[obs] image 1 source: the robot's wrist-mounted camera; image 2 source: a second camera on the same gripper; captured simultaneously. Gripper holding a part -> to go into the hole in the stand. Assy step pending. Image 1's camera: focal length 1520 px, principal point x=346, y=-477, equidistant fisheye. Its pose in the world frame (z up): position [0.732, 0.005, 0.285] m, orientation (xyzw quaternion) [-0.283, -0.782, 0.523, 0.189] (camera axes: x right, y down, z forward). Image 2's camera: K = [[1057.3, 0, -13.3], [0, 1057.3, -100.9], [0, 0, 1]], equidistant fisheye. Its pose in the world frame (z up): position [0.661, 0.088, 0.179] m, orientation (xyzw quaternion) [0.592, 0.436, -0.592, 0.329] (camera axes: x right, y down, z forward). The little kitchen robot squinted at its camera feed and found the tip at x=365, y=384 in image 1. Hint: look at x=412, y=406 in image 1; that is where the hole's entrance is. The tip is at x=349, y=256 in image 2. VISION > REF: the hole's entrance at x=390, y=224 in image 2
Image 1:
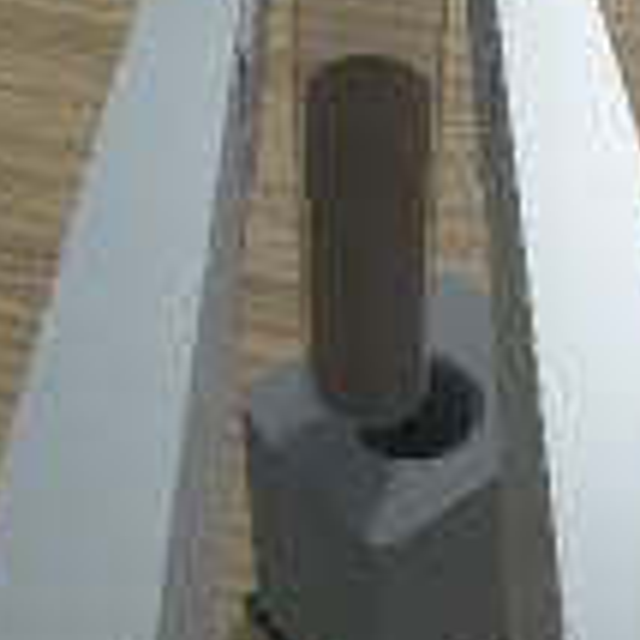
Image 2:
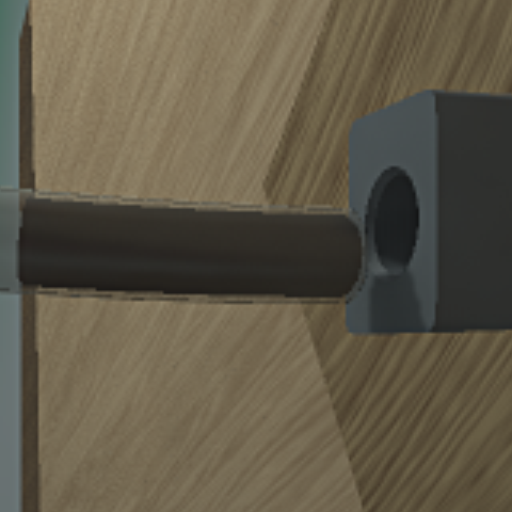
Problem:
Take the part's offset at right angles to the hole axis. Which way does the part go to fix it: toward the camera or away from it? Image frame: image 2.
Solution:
Toward the camera, 3.7 mm.
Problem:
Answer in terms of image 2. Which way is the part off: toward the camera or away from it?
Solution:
Away from the camera, 3.7 mm.
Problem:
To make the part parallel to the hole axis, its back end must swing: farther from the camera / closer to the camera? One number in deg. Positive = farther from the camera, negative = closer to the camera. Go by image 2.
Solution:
1
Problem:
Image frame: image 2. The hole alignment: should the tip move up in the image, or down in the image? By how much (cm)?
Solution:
0.64 cm up
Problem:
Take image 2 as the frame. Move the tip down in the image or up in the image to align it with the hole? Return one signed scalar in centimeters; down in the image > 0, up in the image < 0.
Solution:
-0.64
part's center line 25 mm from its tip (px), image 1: x=366, y=287
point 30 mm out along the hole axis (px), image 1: x=418, y=291
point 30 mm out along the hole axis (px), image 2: x=248, y=218
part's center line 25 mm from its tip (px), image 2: x=230, y=253
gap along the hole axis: 0.68 cm
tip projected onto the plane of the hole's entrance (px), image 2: x=379, y=256
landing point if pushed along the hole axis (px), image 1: x=365, y=408
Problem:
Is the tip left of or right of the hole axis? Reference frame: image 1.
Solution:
left
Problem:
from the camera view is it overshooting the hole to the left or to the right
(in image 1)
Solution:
to the left
